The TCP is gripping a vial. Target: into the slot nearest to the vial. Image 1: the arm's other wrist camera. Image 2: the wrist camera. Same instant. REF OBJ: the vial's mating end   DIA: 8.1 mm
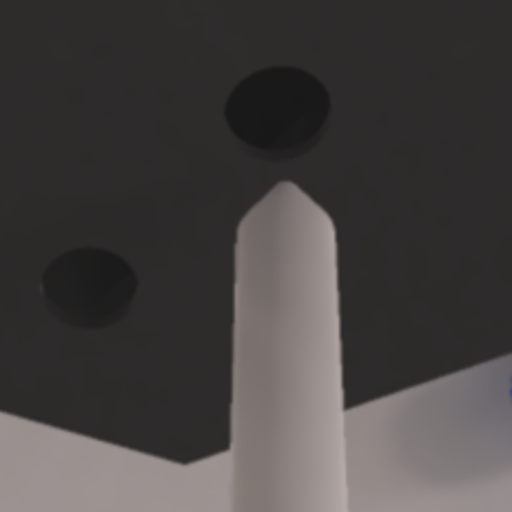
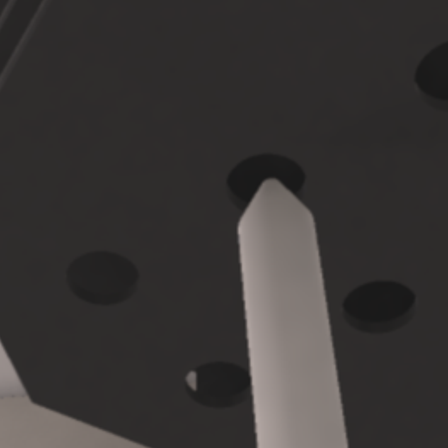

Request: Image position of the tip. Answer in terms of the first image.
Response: x=285, y=191
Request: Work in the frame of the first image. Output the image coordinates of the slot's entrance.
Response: x=277, y=114
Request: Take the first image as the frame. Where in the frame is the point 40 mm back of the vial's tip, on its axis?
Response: x=287, y=497
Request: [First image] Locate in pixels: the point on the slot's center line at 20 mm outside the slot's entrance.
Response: x=290, y=235
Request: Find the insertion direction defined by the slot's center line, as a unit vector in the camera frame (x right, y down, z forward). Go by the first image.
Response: [0.11, -0.62, 0.78]
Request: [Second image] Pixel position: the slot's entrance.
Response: x=266, y=185
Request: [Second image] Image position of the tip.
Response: x=271, y=185
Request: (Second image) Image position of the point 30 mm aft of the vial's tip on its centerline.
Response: x=293, y=376
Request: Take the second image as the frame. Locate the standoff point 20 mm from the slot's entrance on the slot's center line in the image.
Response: x=269, y=304
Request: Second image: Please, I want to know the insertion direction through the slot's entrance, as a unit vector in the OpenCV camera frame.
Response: [0.08, -0.75, 0.66]
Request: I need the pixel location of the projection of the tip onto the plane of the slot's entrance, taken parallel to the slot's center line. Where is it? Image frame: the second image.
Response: x=270, y=155
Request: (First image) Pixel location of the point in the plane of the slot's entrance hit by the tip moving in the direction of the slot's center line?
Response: x=281, y=159
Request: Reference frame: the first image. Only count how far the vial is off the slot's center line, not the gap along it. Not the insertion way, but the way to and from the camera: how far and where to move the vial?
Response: 5 mm closer to the camera
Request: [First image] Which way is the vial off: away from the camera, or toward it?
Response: away
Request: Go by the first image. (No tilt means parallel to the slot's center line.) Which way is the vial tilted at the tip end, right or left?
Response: Right
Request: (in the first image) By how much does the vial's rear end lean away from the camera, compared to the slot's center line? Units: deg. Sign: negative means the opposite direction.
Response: 1
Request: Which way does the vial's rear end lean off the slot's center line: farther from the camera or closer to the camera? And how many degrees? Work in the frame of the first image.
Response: farther, 1 degree
